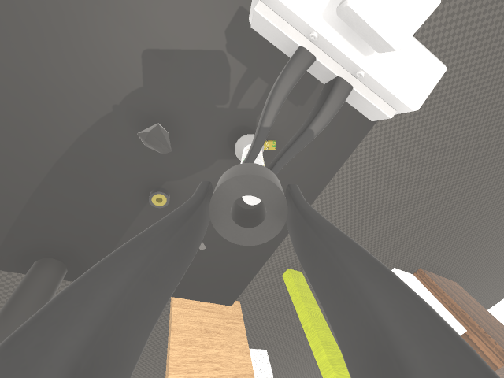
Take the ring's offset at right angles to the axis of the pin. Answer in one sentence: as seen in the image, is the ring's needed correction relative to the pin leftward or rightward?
Its needed correction is rightward.

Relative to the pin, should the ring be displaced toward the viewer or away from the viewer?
Away from the viewer

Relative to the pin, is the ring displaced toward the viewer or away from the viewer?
Toward the viewer

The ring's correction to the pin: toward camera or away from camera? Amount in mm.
Away from camera, 7 mm.
